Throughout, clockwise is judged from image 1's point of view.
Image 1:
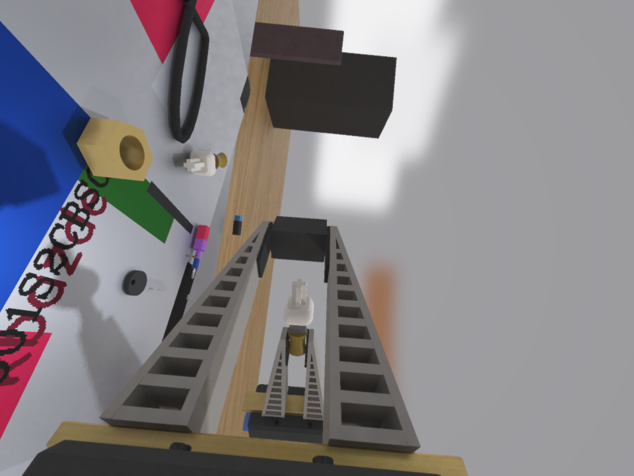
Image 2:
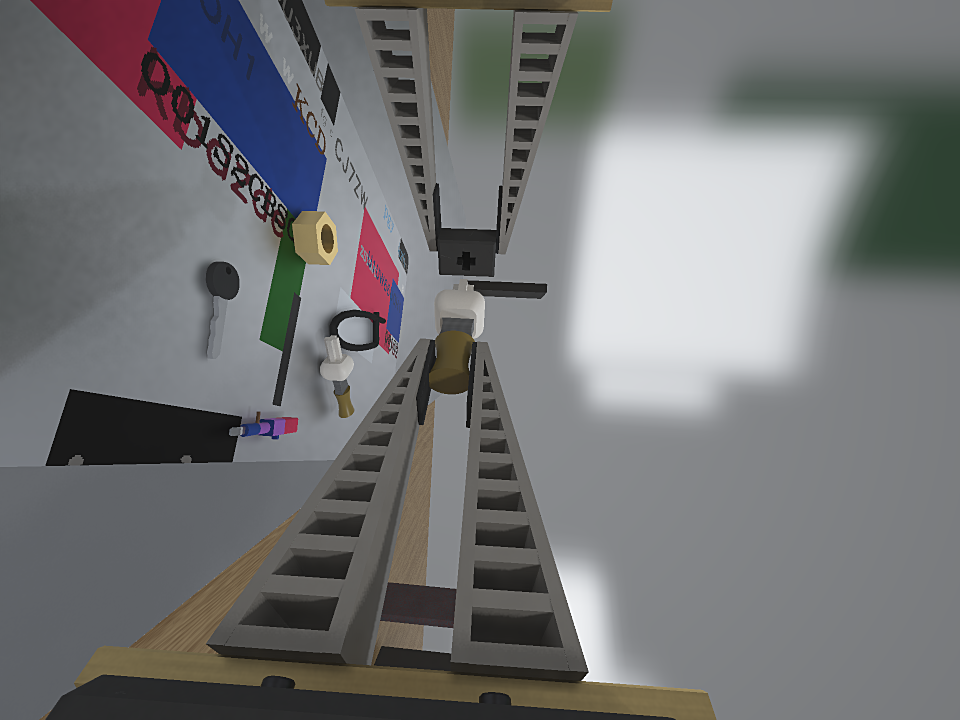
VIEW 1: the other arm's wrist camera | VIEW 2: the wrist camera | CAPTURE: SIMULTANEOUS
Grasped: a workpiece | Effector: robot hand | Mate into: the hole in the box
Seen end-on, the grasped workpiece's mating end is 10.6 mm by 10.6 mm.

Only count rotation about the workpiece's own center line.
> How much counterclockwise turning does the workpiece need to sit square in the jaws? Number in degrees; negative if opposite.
0
